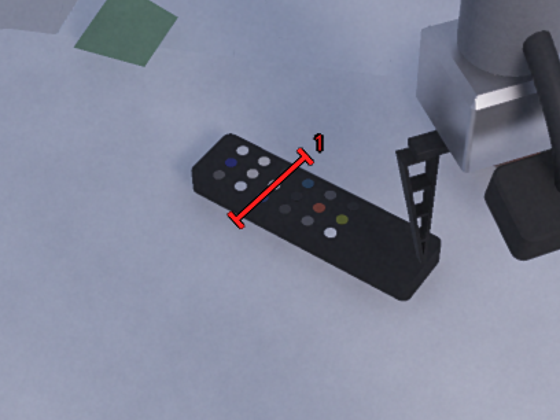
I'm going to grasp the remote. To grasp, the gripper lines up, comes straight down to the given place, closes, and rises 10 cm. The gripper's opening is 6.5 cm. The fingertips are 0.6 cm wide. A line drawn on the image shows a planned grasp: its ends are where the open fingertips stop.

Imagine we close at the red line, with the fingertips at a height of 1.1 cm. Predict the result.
It's held firmly, and lifts cleanly.
